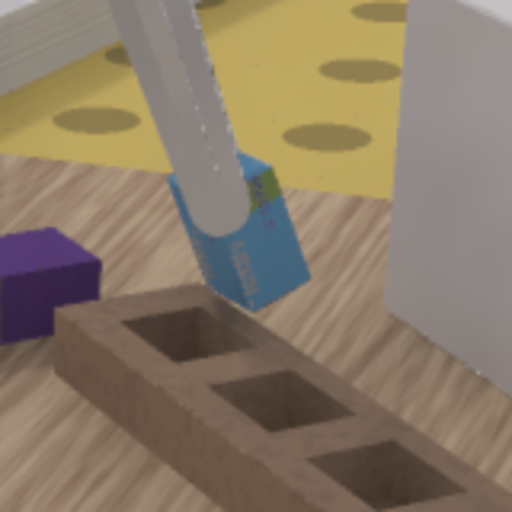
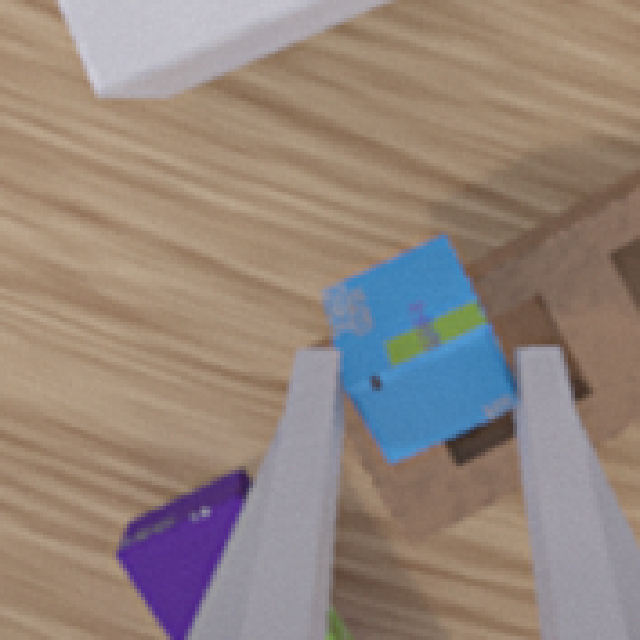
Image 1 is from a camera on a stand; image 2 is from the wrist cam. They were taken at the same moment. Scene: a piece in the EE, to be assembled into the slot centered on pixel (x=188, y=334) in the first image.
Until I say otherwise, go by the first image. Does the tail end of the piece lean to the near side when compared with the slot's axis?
Yes

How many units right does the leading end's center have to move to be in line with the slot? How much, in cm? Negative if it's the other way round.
-1.18

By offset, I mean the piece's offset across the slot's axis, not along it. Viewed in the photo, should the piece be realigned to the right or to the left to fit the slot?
Left

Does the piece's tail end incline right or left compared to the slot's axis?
Left

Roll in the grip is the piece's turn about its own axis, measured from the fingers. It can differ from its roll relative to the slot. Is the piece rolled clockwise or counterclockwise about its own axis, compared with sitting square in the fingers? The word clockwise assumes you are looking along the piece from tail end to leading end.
Counterclockwise

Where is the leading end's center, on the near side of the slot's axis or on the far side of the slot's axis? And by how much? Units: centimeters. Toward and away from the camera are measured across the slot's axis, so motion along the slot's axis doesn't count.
Far side, 1.34 cm

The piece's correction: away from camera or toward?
Toward the camera.

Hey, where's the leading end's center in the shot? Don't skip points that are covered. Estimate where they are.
(259, 286)

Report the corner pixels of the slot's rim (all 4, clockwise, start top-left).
(118, 321), (200, 306), (259, 347), (175, 363)

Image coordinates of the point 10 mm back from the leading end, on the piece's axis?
(241, 236)

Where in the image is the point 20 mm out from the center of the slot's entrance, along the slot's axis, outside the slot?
(192, 220)

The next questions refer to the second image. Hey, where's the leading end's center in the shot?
(401, 296)

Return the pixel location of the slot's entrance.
(498, 381)

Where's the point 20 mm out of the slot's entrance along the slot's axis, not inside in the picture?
(527, 420)

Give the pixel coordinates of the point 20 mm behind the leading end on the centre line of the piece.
(432, 384)

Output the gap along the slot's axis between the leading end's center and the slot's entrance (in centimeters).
0.38 cm

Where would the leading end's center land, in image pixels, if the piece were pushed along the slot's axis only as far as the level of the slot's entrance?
(399, 292)

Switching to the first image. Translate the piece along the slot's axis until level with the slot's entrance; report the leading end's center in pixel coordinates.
(258, 307)

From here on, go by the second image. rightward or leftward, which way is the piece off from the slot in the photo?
leftward

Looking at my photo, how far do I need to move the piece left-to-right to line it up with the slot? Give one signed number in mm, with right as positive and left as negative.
+12.9 mm
